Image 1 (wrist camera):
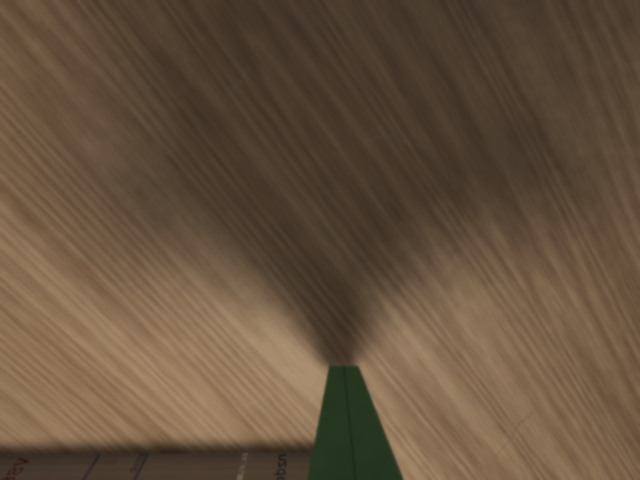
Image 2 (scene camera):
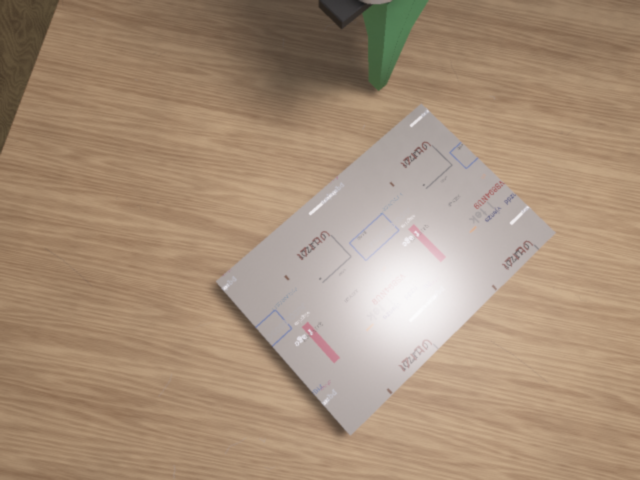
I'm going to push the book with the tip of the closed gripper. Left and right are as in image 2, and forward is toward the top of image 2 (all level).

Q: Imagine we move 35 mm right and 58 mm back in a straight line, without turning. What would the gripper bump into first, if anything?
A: The book
